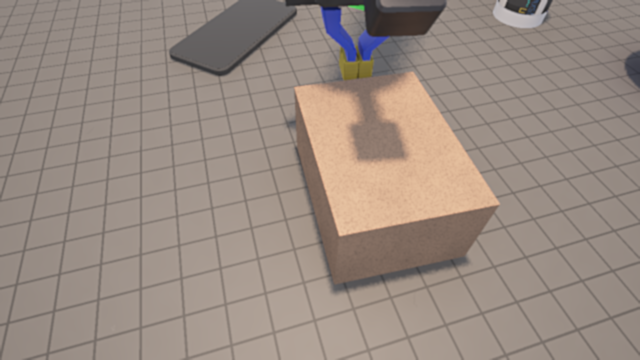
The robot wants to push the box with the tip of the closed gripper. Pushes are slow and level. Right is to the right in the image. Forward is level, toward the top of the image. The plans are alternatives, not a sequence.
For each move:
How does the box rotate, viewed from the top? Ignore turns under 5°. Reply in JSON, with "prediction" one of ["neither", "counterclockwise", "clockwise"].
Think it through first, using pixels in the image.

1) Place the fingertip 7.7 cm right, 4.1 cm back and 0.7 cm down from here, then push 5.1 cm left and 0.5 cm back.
Center of mass: (376, 169)
Path: (466, 115) to (395, 119)
Looking along the push, its line passes 3.3 cm right of the center of mass.
Pushing on the right turns it counterclockwise.
Answer: {"prediction": "counterclockwise"}

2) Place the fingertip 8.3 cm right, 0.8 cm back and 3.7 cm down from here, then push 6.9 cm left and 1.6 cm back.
Center of mass: (376, 169)
Path: (452, 116) to (371, 128)
Looking along the push, its line passes 5.5 cm right of the center of mass.
Pushing on the right turns it counterclockwise.
Answer: {"prediction": "counterclockwise"}
